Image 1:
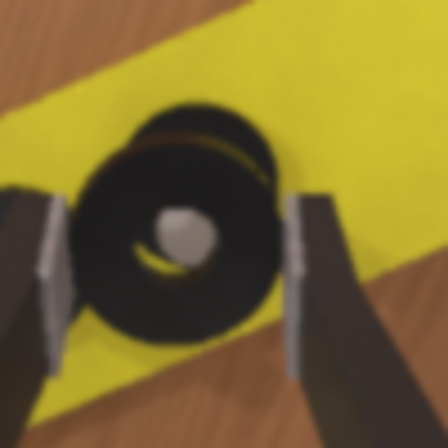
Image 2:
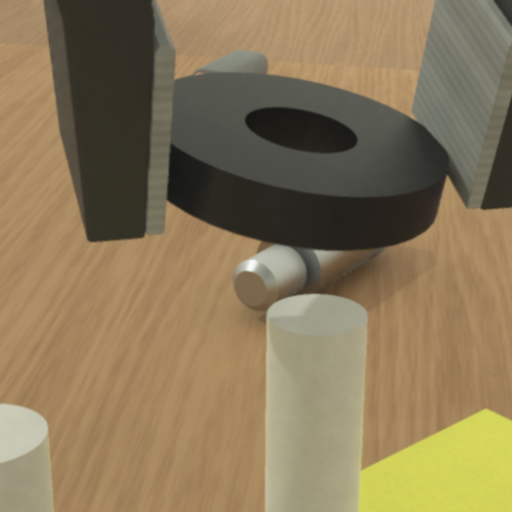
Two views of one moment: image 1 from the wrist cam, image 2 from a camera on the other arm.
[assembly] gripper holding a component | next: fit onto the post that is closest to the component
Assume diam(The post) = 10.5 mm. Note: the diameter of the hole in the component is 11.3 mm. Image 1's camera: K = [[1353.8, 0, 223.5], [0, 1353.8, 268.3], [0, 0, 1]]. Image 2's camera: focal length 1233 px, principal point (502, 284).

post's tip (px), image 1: (192, 232)
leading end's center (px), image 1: (174, 234)
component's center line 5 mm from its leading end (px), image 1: (177, 246)
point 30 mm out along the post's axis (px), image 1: (187, 279)
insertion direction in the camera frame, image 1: [0.00, -0.23, 0.97]
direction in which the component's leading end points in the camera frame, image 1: [-0.12, -0.36, 0.93]
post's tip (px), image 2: (317, 314)
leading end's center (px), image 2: (292, 181)
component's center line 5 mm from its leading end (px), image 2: (300, 136)
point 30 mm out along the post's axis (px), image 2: (325, 29)
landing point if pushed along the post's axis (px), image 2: (289, 306)
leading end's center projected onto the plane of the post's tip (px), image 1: (177, 215)
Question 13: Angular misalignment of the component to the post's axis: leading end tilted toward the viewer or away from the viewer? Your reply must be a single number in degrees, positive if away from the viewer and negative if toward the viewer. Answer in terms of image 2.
5
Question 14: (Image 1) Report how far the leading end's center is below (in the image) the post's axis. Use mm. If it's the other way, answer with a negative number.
-2.6
